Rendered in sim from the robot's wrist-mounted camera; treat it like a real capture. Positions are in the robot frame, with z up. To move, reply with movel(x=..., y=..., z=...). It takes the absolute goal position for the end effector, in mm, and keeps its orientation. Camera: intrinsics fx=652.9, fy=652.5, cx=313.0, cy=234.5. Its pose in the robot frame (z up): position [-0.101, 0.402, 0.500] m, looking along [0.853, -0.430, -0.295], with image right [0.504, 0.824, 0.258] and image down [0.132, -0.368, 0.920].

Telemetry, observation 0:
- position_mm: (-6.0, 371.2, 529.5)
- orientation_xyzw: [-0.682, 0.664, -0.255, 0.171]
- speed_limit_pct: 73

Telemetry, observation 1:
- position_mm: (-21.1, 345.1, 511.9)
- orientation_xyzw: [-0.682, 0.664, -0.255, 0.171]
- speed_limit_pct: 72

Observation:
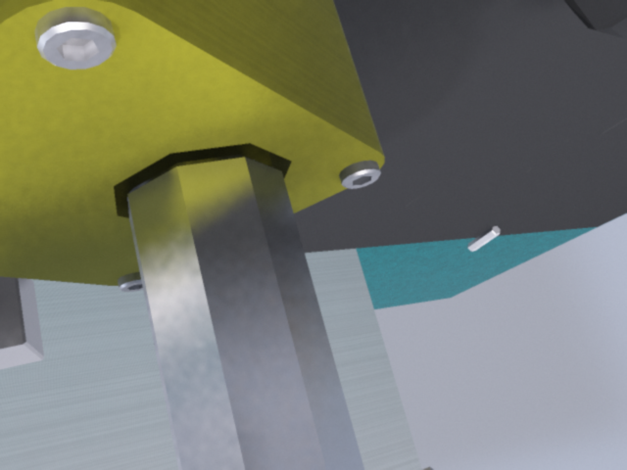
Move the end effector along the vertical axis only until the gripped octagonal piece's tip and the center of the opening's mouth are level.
movel(x=-21.1, y=345.1, z=511.7)
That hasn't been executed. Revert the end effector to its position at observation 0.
movel(x=-6.0, y=371.2, z=529.5)
